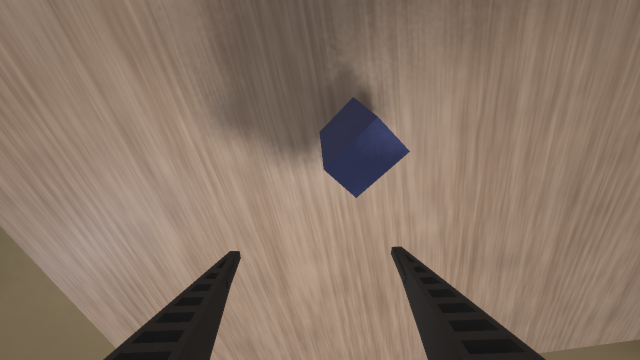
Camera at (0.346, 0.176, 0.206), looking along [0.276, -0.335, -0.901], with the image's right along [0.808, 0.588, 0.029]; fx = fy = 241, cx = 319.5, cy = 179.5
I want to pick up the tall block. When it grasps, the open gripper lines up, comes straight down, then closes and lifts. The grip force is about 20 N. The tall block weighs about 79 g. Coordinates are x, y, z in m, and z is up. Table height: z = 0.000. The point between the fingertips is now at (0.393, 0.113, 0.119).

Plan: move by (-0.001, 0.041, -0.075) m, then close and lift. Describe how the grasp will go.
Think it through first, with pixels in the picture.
Open fingertips: (297, 137) and (398, 136)
Their height above the table: 0.044 m
Way in: clear.
The fingers overlap it by 0.039 m from their tips.
Width at the pads: 0.044 m
Once gripped, the pads press on it about 10° from head-on.
Weight: about 79 g
Center of mass: (354, 139), 0.004 m horizontally from the middle of where it's gripped
The pads can hold that.
Answer: It's held firmly, and lifts cleanly.
